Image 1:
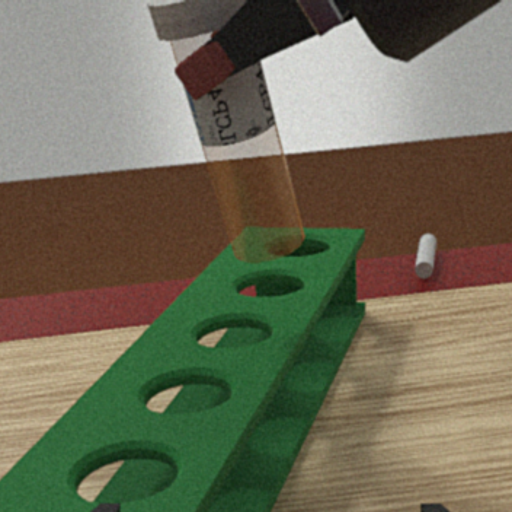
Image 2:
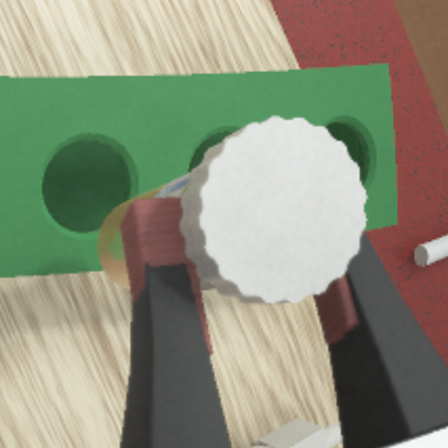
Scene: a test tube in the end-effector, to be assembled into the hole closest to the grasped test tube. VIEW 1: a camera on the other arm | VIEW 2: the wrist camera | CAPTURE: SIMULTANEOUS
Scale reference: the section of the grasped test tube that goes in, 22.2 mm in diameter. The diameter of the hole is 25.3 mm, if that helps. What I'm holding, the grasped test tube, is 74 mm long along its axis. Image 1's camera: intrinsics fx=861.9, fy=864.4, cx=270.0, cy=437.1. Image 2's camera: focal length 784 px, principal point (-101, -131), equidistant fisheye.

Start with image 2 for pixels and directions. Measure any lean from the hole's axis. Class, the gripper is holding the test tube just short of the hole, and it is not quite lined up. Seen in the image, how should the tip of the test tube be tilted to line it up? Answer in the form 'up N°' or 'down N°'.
up 7°
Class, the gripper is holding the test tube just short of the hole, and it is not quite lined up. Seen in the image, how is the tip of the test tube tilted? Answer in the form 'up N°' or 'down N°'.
down 7°
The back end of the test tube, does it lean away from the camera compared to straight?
No
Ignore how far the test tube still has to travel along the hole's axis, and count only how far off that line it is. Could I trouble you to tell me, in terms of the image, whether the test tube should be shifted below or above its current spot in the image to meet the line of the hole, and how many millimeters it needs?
Above, 13 mm
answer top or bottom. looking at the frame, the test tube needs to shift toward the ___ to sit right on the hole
top
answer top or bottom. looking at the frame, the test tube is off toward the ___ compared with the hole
bottom
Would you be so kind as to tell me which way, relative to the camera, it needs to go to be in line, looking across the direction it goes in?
Toward the camera
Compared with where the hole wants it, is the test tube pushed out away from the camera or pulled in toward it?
Pushed out
